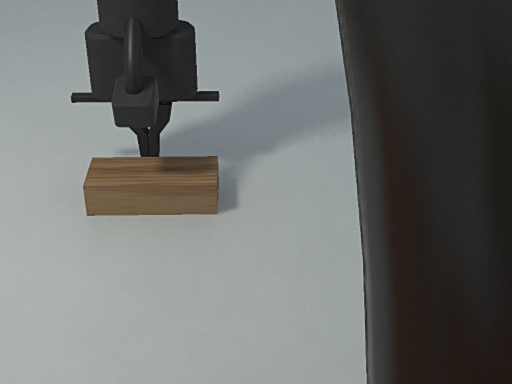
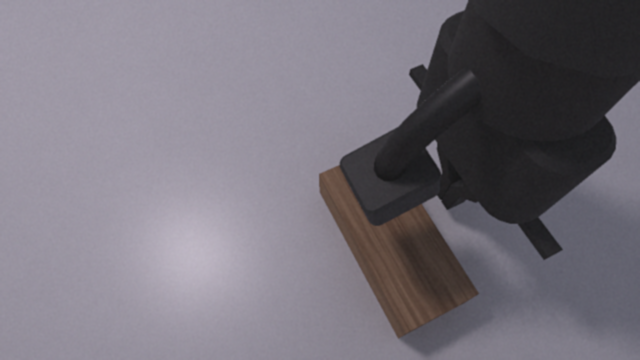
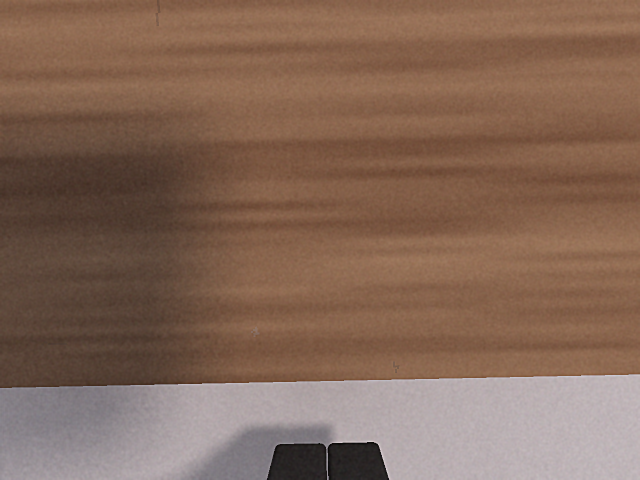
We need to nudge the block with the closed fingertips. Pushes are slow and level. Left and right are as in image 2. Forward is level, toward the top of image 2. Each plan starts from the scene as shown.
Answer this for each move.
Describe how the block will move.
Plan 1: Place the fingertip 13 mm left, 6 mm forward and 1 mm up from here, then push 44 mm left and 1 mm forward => It slides, and turns counterclockwise by about 30° (seen from above).
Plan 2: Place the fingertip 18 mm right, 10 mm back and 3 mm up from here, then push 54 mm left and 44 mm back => It slides, and turns clockwise by about 35° (seen from above).
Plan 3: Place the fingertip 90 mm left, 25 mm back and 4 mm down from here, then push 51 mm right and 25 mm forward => It slides, and turns clockwise by about 35° (seen from above).
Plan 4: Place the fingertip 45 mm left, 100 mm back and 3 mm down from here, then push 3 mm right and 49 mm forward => It slides, and turns counterclockwise by about 15° (seen from above).
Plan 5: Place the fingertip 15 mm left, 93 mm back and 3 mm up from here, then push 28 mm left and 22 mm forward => It slides, and turns clockwise by about 15° (seen from above).
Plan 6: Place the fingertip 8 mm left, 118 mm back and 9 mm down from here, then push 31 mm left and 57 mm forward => It slides, and turns clockwise by about 5° (seen from above).
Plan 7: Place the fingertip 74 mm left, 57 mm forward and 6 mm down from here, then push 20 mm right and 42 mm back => It slides along with almost no turn.
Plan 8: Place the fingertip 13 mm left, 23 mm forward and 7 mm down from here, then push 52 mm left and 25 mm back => It slides, and turns counterclockwise by about 35° (seen from above).
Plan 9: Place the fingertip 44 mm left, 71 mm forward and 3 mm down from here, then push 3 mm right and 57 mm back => It slides along with almost no turn.
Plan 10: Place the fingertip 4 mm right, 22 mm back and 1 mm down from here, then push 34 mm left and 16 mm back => It slides, and turns clockwise by about 15° (seen from above).
